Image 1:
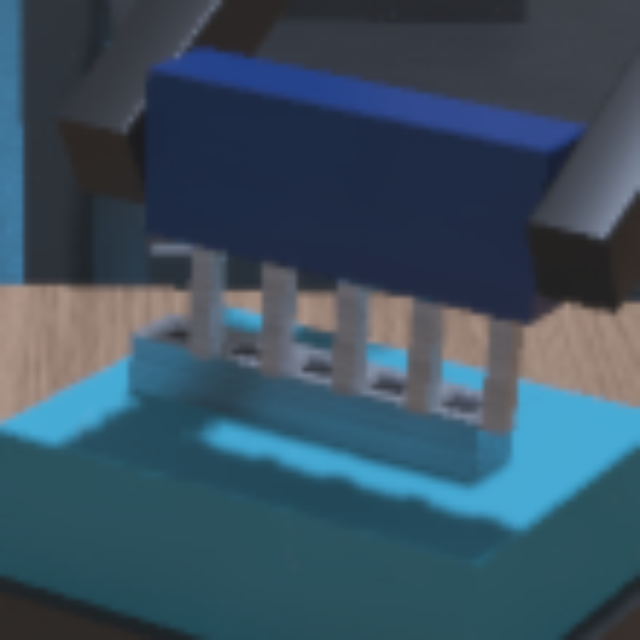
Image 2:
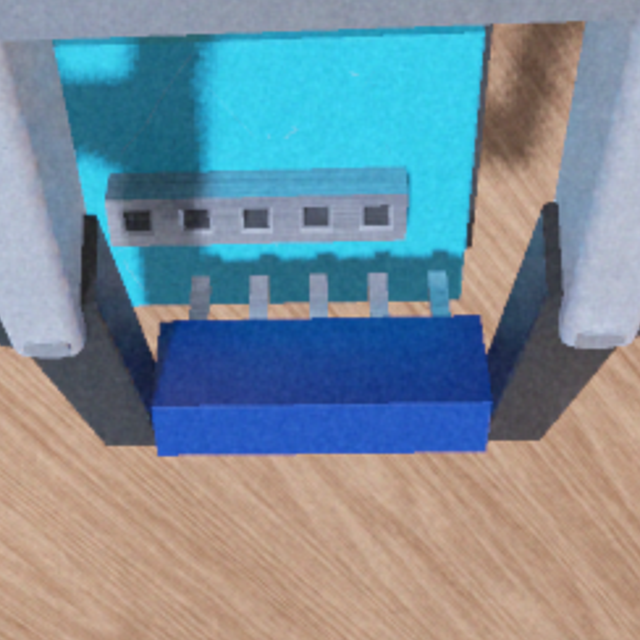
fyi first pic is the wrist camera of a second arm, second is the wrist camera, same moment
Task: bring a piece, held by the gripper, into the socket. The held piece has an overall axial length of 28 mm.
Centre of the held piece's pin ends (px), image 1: [347, 390]
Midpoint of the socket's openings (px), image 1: [319, 366]
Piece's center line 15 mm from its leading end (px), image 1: [356, 236]
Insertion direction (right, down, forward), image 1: [-0.04, 0.84, 0.53]
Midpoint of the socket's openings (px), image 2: [256, 220]
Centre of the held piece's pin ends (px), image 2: [318, 280]
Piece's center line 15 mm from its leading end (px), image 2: [319, 357]
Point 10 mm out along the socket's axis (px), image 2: [254, 269]
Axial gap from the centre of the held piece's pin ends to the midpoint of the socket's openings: 2 mm
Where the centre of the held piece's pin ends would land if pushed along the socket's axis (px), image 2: [318, 270]
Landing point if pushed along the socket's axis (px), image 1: [346, 411]

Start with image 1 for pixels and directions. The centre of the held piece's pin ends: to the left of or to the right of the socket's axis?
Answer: Right

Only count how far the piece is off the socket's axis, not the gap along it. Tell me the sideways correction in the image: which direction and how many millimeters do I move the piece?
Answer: Left, 3 mm

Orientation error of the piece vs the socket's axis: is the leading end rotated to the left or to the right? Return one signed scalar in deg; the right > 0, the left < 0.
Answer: 0

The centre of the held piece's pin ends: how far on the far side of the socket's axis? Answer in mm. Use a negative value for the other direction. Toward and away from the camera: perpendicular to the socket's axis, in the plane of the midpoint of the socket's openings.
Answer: -12

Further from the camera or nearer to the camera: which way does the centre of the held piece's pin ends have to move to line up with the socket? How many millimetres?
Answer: 12 mm further

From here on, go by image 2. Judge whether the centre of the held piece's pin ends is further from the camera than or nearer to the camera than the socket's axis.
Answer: Further

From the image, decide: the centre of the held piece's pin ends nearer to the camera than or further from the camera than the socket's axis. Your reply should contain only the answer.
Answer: Further
